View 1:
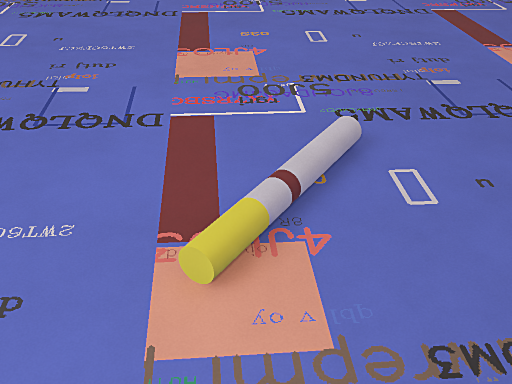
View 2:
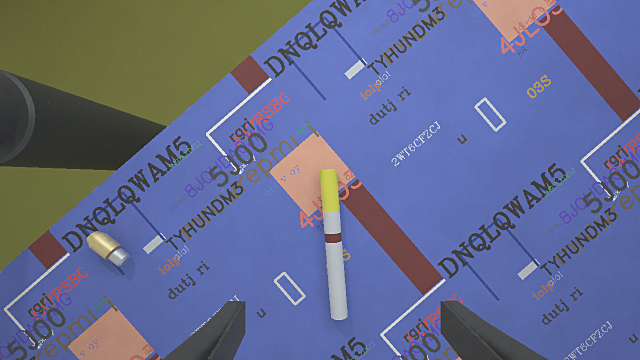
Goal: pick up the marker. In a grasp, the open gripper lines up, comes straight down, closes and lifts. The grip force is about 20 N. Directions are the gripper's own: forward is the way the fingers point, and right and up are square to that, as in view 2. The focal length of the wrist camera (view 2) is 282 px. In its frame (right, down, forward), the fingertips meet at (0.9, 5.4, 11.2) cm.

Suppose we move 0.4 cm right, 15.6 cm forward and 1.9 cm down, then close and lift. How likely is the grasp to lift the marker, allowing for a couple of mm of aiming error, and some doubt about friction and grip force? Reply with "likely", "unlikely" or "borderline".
borderline
